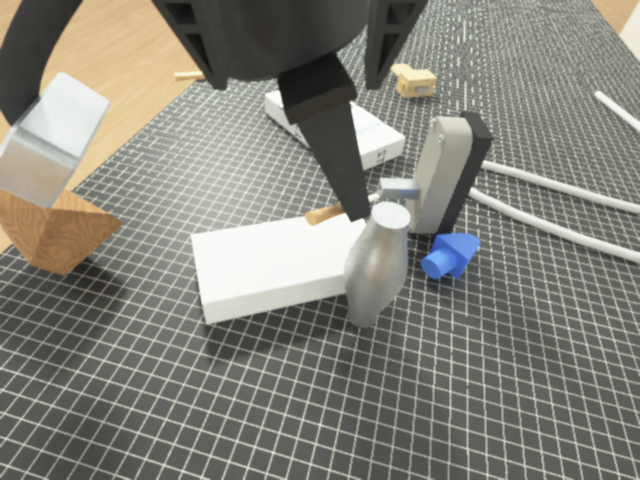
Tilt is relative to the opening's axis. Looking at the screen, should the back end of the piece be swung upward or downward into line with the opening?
upward
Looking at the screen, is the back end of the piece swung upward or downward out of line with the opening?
downward
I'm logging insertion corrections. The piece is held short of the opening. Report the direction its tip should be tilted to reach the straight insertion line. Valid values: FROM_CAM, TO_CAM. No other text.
TO_CAM
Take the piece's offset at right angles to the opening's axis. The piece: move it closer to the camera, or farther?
Farther
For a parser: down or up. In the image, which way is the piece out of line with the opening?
down
